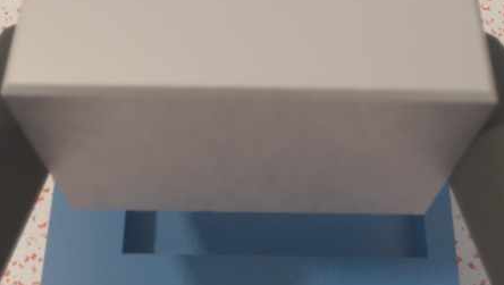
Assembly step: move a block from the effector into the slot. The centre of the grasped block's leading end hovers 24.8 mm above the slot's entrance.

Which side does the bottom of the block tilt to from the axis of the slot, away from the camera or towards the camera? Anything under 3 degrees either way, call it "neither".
Towards
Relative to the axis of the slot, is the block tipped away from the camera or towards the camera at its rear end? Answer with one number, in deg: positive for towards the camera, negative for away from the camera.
-6
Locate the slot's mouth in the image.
x=275, y=193
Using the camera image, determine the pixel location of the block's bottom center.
x=249, y=152
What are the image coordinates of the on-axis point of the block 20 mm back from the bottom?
x=250, y=93
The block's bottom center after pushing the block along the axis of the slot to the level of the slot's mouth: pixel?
x=249, y=192
